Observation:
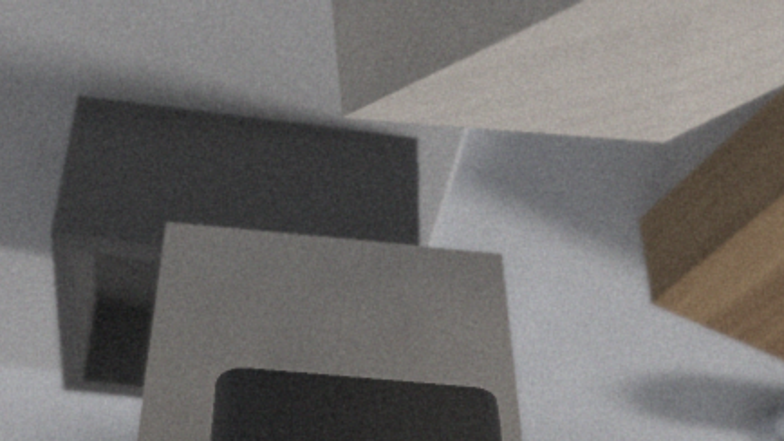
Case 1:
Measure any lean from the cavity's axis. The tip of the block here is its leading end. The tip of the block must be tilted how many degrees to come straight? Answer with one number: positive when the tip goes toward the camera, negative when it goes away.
+5°
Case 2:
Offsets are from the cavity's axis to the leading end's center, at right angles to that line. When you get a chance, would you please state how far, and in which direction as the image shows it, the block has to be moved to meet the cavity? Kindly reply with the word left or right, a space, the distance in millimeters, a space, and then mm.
left 10.1 mm
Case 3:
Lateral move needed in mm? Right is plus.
-10.1 mm
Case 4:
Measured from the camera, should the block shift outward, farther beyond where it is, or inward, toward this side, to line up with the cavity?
Outward
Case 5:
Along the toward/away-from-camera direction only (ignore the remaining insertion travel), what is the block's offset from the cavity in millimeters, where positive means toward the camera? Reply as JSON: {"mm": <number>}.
{"mm": 20.3}
